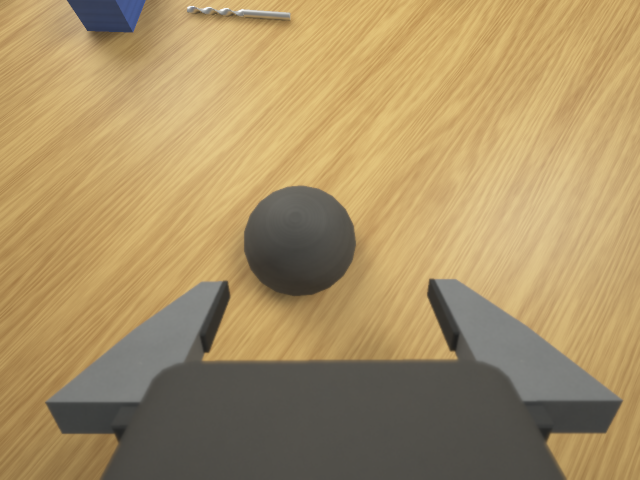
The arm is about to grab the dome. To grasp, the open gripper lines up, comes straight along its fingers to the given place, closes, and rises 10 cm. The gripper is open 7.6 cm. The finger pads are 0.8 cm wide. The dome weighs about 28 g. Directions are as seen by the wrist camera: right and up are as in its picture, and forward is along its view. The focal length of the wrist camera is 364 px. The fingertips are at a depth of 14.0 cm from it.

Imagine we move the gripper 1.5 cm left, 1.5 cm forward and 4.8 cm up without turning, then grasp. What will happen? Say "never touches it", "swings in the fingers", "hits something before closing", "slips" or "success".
never touches it

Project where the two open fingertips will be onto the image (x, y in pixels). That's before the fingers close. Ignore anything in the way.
(203, 171) and (381, 168)

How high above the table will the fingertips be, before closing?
3.9 cm
